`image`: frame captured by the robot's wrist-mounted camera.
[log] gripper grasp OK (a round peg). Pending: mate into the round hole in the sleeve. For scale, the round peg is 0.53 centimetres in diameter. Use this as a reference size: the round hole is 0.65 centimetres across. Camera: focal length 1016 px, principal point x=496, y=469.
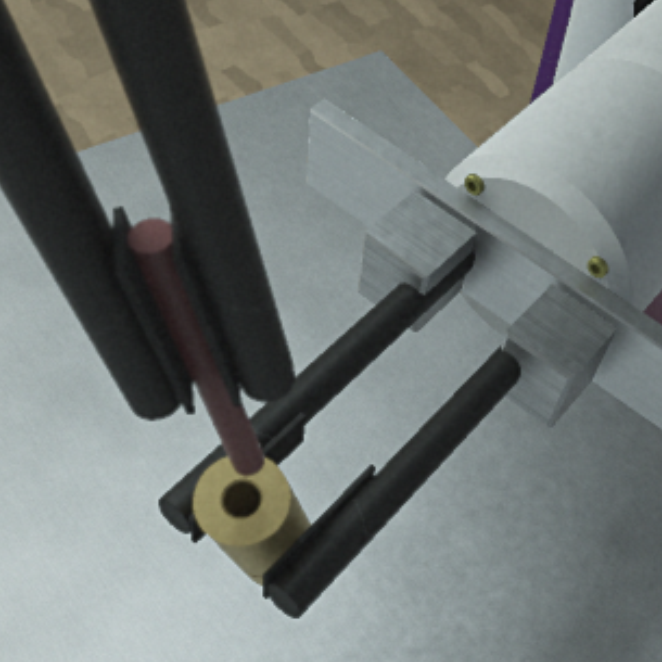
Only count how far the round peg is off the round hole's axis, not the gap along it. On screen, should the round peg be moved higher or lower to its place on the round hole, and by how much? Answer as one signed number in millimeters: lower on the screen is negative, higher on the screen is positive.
-4 mm
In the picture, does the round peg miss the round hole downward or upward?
It misses upward in the picture.
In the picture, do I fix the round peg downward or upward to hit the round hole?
Fix it downward in the picture.
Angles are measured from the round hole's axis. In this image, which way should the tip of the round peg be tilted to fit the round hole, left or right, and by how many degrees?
Left, 2 degrees
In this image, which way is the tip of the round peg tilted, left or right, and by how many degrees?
Right, 2 degrees
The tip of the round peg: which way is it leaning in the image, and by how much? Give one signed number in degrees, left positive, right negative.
-2°
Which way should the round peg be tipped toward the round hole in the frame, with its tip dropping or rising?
rising
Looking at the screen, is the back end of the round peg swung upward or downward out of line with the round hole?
upward
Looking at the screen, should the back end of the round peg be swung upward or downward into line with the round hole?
downward
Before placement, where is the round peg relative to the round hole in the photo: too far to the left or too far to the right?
It's too far to the right.
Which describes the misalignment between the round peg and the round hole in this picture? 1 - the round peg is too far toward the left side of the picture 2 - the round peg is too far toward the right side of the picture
2
